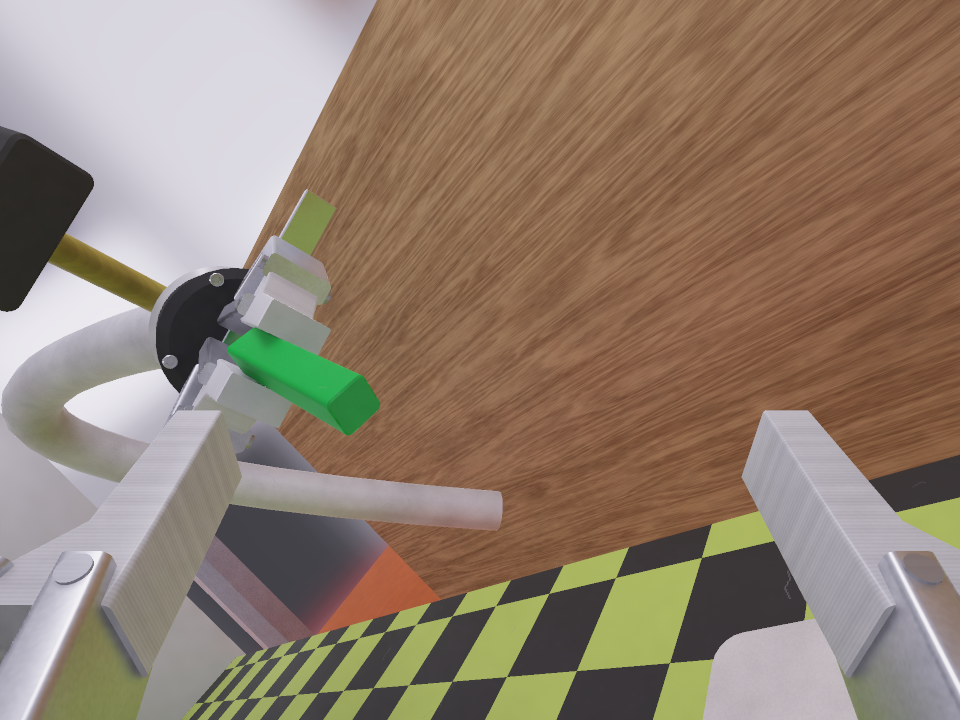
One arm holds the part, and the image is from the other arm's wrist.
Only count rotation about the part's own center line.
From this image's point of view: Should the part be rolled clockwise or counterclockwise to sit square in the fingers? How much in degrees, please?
25° counterclockwise
